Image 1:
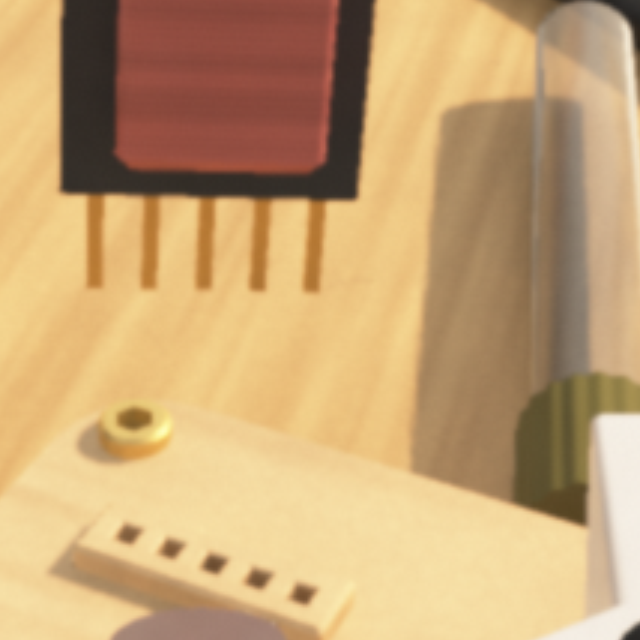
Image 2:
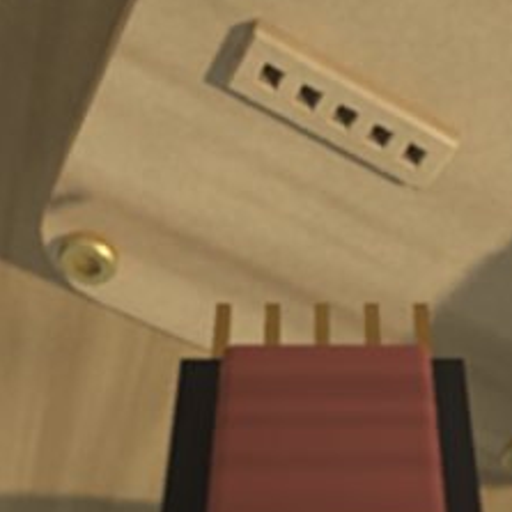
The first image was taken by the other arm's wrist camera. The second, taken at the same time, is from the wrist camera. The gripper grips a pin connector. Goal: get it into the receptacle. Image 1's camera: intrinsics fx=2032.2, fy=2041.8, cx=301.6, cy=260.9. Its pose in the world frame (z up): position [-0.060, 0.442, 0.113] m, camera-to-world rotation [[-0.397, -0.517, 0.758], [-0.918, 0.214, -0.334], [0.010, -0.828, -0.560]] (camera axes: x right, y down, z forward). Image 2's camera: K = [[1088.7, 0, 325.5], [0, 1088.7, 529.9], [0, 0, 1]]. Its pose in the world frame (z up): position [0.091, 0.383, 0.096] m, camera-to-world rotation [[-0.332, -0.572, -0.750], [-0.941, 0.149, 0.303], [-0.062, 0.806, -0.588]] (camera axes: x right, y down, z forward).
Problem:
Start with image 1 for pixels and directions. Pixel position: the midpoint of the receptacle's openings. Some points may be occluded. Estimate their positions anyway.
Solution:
(212, 562)
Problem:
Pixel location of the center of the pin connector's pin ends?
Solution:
(203, 286)
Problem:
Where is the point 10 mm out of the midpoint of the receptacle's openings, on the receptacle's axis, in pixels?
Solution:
(210, 452)
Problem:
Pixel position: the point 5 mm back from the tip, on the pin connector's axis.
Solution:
(206, 218)
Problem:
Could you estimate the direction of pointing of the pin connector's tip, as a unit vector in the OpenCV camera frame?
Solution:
[-0.07, 0.86, 0.50]
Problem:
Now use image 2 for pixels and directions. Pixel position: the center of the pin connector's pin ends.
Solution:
(322, 309)
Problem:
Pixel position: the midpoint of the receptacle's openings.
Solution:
(343, 117)
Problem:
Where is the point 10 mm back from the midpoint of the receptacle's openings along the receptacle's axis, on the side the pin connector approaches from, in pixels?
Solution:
(336, 191)
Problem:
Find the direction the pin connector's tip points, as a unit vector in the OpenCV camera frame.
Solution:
[0.00, -0.77, 0.64]
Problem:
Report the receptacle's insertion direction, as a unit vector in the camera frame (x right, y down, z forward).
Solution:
[0.06, -0.81, 0.59]
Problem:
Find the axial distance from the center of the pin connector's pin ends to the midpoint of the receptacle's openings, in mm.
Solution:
24 mm
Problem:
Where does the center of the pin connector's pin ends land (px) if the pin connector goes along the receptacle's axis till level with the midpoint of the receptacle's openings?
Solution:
(340, 116)
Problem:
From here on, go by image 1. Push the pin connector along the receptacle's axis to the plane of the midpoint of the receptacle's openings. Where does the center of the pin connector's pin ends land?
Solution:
(208, 561)
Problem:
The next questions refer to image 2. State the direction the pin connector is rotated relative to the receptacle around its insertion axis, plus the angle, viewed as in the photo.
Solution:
counterclockwise, 30°
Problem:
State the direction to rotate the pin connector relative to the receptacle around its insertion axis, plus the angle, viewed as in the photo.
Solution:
clockwise, 30°
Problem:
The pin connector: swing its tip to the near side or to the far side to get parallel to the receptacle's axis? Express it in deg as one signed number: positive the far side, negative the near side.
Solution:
-4
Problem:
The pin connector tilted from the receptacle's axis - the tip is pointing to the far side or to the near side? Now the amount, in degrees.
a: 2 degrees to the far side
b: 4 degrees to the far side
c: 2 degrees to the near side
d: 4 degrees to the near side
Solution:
b
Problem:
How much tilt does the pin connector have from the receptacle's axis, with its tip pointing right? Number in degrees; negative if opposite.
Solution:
-3
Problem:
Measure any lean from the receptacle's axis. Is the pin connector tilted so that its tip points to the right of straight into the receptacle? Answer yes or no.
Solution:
no
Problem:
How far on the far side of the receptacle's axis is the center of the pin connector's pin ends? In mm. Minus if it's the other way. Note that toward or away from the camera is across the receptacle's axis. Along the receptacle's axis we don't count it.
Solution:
0
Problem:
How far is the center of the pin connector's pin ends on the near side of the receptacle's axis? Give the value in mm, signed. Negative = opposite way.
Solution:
0
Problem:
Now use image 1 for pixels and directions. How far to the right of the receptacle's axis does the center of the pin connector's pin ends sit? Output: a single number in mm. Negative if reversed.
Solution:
0
